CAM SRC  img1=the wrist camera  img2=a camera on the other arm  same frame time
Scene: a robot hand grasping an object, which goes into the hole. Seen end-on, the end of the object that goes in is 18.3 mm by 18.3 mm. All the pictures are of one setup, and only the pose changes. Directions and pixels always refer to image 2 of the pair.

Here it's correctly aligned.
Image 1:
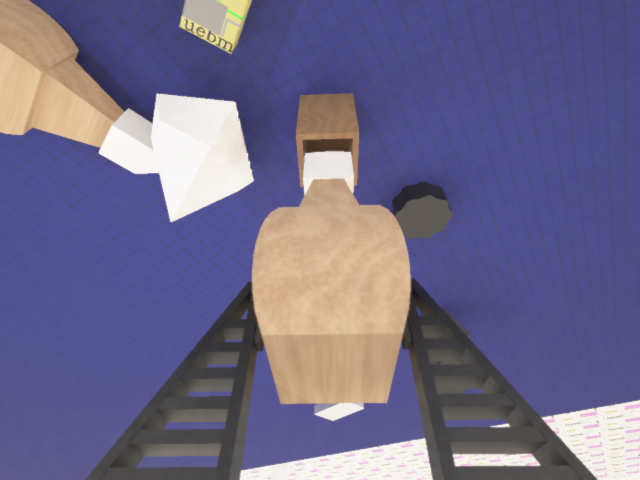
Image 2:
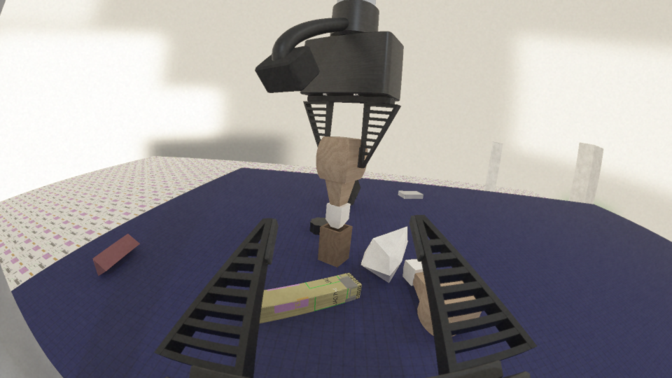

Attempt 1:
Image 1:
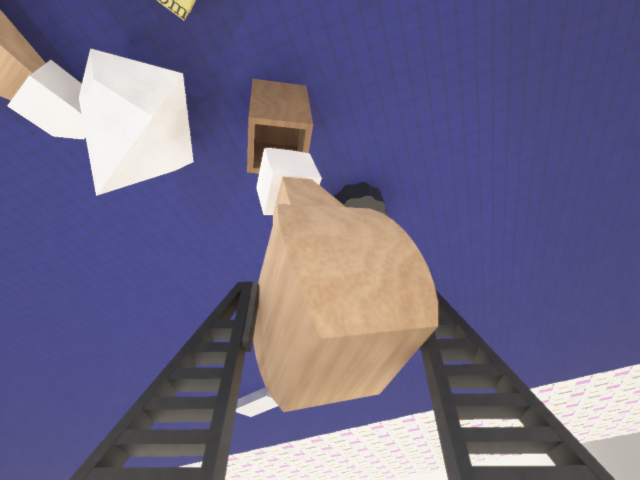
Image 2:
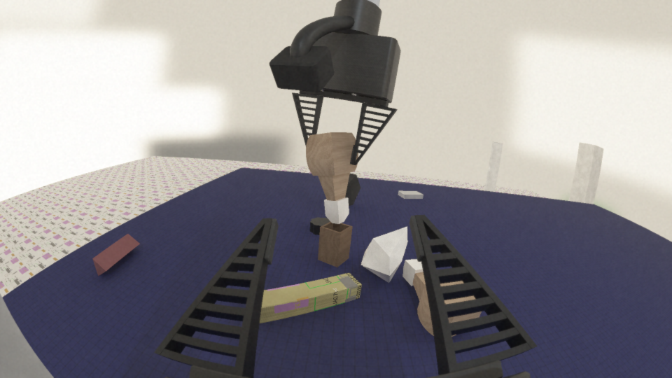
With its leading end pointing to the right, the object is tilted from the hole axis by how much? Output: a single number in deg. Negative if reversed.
+9

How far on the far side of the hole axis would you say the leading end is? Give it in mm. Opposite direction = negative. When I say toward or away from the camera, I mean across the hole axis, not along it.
+2

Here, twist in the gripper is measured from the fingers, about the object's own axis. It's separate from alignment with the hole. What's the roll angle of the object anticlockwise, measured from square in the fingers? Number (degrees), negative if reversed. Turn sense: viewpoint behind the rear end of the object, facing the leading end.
-19

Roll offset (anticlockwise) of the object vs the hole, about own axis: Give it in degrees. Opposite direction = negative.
-7

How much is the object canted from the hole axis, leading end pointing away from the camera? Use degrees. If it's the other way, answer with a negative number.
-5

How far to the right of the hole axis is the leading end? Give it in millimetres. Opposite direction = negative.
+1
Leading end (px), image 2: (337, 222)

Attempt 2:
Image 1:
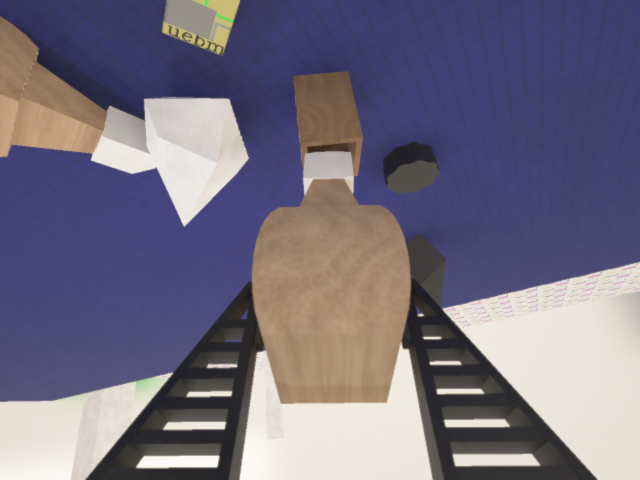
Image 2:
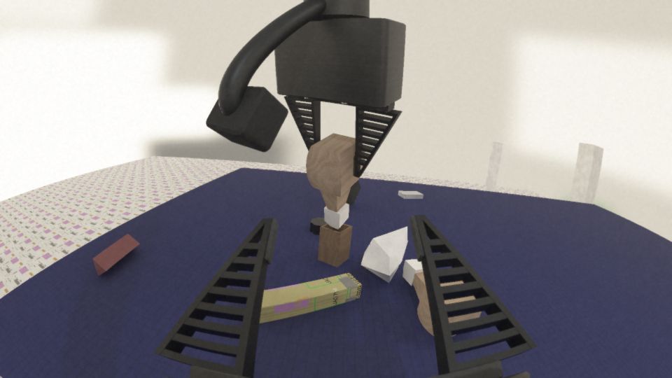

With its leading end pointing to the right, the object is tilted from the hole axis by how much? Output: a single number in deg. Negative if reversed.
+4

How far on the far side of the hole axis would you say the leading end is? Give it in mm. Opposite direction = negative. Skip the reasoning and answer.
-4

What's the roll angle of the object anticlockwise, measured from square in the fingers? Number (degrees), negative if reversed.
0

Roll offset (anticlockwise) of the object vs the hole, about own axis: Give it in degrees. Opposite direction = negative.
0

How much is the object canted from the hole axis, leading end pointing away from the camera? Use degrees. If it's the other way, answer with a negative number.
+20

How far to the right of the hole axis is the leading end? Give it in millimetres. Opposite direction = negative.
0
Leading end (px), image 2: (336, 225)

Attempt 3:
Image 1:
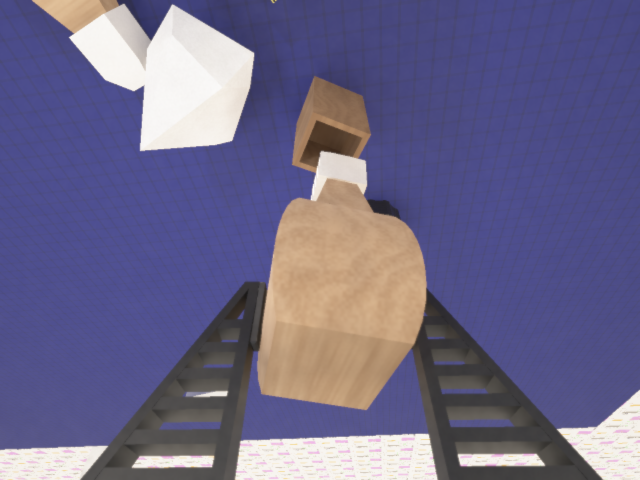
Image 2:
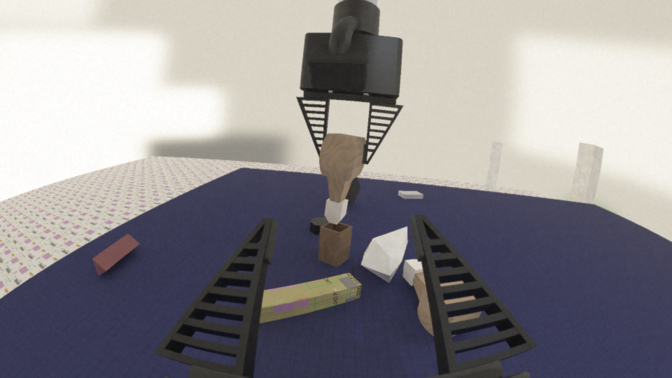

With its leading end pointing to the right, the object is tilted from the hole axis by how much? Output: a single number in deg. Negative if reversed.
-3

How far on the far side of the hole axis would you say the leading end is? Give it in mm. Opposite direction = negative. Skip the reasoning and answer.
+6

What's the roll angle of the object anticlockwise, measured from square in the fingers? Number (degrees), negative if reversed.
-13

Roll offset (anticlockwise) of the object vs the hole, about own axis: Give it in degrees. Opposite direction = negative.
+11

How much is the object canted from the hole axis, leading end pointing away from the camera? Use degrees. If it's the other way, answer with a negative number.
+2

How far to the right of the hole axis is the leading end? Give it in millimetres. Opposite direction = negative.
-3
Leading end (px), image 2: (334, 222)
